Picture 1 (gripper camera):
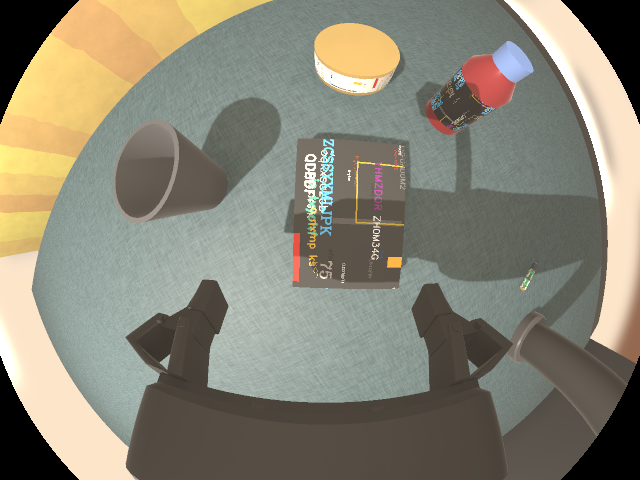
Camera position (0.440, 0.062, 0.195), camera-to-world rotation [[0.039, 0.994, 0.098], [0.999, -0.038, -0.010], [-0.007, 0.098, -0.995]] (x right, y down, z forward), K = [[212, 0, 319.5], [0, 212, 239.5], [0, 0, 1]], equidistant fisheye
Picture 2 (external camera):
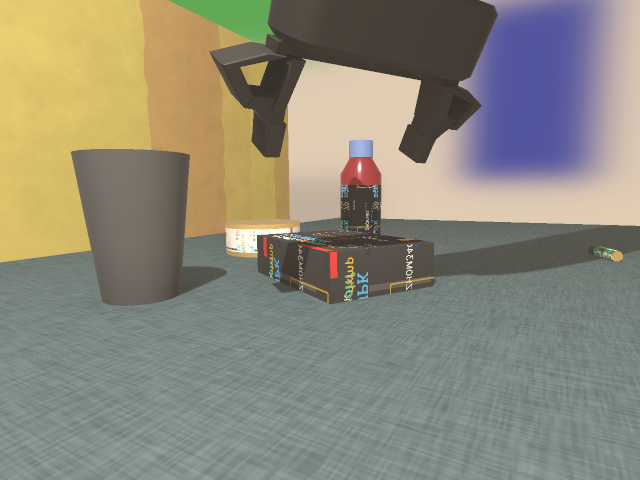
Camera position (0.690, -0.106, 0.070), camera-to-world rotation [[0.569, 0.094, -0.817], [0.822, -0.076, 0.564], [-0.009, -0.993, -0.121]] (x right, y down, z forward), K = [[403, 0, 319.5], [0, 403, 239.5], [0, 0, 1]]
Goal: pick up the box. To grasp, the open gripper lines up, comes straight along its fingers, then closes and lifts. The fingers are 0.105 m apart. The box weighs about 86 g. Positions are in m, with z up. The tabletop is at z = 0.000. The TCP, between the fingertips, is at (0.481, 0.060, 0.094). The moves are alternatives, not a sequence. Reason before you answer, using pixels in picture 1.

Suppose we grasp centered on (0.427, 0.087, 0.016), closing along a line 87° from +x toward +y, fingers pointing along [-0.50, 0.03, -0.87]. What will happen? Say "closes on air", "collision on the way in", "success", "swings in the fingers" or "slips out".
Open fingertips: (288, 201) and (407, 204)
Their height above the table: 0.016 m
Way in: clear.
The fingers overlap it by 0.024 m from their tips.
Width at the pads: 0.087 m
Once gripped, the pads press on it head-on.
Weight: about 86 g
Center of mass: (348, 214)
The pads can hold that.
Answer: success

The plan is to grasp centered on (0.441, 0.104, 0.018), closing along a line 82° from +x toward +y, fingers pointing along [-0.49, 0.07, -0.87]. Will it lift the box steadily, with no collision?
Open fingertips: (309, 211) and (424, 226)
Their height above the table: 0.018 m
Way in: a finger hits the box at (303, 237).
Answer: No.
